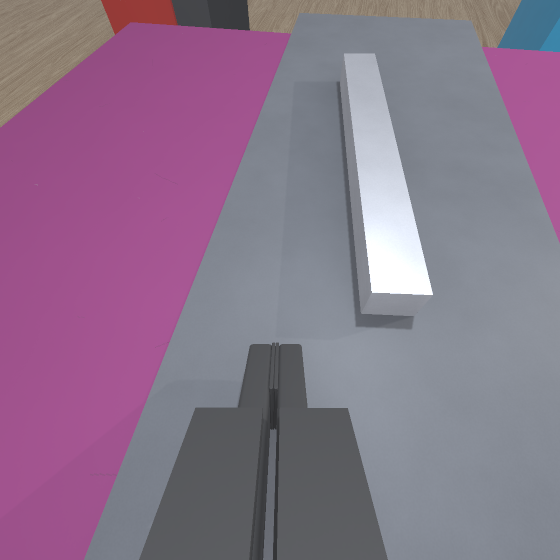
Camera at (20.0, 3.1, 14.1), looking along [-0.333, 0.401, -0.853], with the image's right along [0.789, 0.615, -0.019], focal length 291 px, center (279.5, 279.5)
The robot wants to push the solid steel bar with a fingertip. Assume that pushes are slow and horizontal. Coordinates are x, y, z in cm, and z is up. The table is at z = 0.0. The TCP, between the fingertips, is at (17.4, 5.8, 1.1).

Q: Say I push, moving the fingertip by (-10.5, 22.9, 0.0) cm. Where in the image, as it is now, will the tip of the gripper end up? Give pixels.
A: (344, 83)

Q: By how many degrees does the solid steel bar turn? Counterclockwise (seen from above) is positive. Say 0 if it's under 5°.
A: 0
